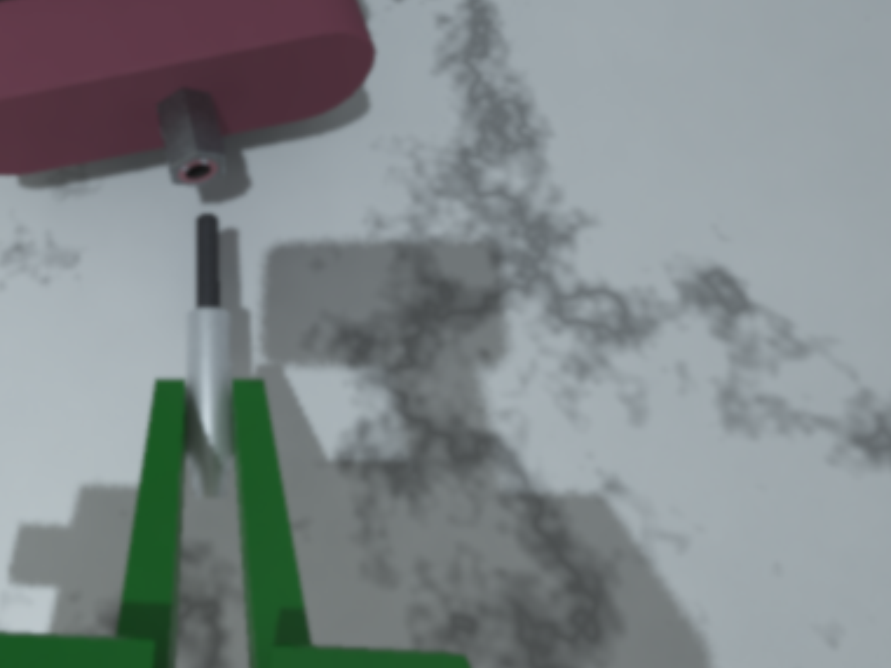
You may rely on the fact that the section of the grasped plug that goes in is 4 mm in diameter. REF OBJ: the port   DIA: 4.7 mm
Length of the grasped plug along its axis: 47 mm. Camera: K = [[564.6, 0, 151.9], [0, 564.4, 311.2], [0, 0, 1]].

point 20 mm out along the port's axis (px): (221, 277)
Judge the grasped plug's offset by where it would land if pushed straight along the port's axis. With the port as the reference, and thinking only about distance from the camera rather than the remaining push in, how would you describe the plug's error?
Further from the camera than the target
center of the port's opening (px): (198, 171)
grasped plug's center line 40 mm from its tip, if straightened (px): (257, 447)
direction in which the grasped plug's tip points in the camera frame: [0.02, -0.95, 0.31]
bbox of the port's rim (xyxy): [184, 163, 211, 179]
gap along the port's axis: 6.6 mm
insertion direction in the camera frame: [-0.16, -0.93, 0.33]
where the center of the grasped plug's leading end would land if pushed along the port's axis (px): (200, 184)
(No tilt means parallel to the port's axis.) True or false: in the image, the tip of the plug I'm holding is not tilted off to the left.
True
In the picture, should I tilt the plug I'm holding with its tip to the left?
Yes
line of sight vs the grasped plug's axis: 62 degrees
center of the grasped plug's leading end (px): (207, 216)
